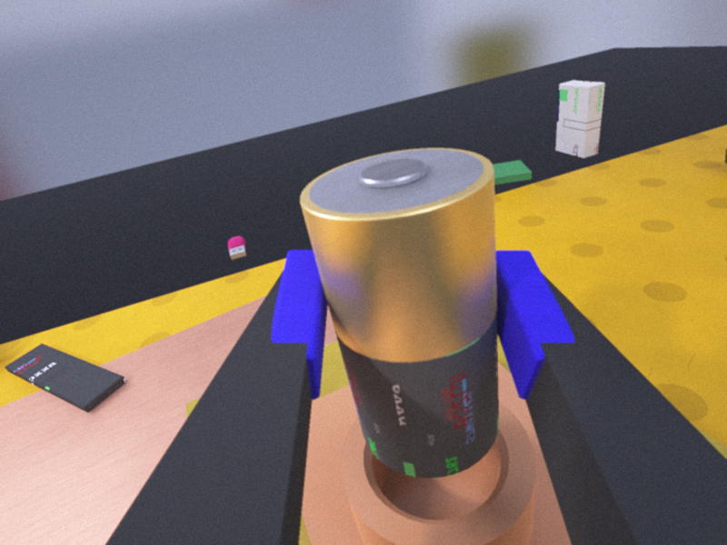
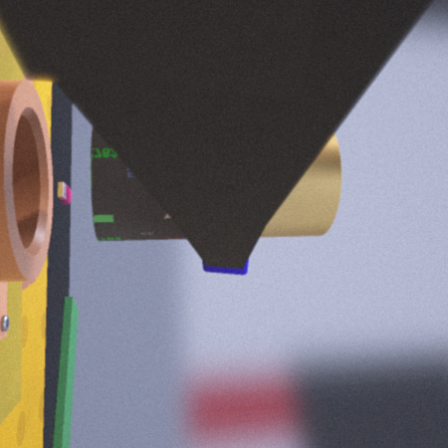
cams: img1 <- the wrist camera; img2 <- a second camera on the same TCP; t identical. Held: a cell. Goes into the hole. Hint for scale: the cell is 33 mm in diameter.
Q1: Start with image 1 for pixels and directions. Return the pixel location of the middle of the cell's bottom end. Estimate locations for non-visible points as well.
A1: (428, 416)
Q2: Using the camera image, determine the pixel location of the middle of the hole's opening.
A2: (433, 450)
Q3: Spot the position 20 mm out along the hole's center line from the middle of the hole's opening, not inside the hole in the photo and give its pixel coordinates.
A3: (425, 399)
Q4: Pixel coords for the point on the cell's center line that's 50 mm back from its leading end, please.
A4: (401, 233)
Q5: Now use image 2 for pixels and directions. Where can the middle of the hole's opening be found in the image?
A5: (33, 182)
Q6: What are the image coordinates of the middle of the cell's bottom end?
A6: (97, 178)
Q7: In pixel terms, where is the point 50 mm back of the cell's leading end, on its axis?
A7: (281, 178)
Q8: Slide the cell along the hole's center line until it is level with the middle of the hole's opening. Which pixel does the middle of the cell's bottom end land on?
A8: (31, 178)
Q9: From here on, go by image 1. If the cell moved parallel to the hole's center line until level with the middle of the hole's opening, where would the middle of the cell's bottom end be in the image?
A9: (434, 457)
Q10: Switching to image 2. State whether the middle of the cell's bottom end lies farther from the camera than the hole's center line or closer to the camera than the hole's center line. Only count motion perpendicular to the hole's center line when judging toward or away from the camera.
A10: Closer
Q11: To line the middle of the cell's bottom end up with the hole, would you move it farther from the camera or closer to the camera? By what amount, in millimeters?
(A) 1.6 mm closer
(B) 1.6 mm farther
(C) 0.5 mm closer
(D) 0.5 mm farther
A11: B
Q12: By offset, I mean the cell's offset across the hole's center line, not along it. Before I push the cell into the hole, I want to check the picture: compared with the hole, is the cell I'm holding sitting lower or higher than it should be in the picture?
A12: higher
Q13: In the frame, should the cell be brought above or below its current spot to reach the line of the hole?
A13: Below
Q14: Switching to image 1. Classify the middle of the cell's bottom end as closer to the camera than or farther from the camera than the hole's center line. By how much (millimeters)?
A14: Closer, 1.9 mm
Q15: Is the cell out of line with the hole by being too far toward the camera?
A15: Yes
